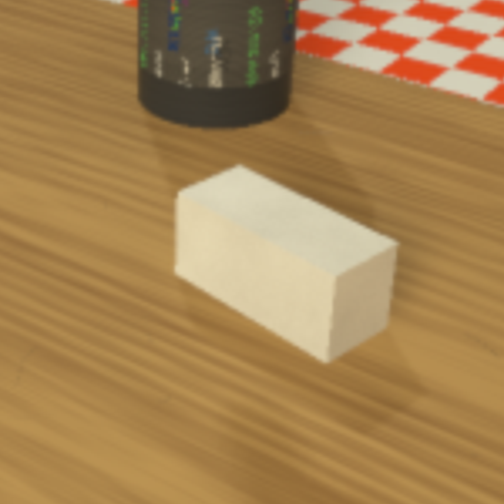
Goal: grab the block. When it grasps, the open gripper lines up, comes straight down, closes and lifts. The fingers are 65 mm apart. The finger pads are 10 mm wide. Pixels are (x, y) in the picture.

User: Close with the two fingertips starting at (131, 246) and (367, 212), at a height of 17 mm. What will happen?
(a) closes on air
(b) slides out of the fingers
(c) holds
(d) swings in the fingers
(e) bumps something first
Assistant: c
